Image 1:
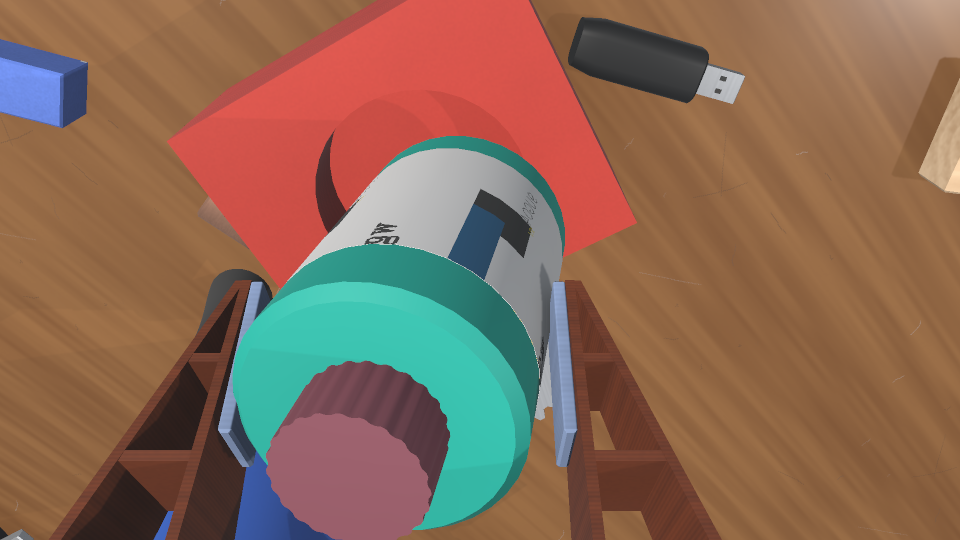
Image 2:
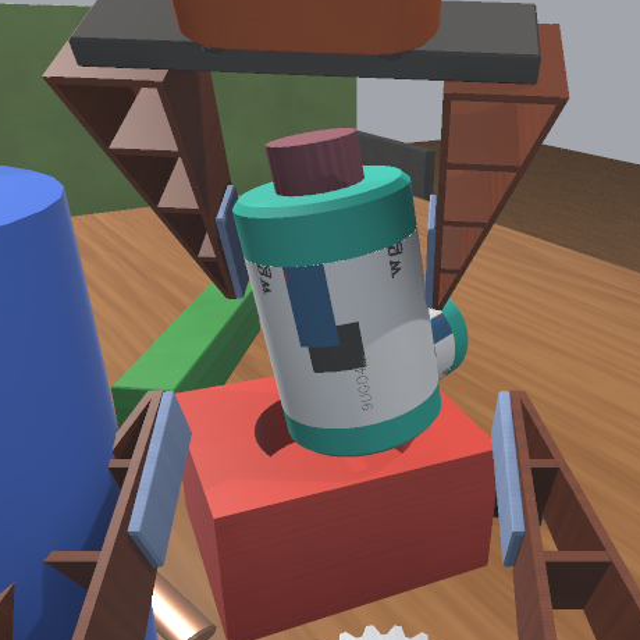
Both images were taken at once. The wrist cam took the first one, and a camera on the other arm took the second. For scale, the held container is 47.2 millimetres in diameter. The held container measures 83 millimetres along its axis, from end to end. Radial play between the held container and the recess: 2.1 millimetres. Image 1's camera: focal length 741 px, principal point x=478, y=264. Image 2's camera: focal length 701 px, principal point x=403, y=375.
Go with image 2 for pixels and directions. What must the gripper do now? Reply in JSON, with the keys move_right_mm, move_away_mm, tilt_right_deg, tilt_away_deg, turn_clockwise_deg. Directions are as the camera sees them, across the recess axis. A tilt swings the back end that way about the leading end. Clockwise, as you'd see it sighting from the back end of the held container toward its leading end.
{"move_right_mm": -9.3, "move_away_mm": 6.9, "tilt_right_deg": 10, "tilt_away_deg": -2, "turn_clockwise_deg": 0}
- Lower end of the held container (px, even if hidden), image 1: x=464, y=230
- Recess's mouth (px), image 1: x=423, y=196
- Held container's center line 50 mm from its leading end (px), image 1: x=409, y=348
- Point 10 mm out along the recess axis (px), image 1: x=420, y=213
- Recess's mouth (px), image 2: x=336, y=425
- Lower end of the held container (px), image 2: x=366, y=417
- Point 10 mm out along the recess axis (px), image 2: x=335, y=398
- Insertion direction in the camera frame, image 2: [-0.03, 0.89, 0.46]
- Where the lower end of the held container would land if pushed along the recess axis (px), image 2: x=365, y=437
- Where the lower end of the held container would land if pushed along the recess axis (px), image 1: x=465, y=217
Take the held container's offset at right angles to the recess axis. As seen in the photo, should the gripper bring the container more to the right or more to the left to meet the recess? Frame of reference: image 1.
It should bring it more to the left.
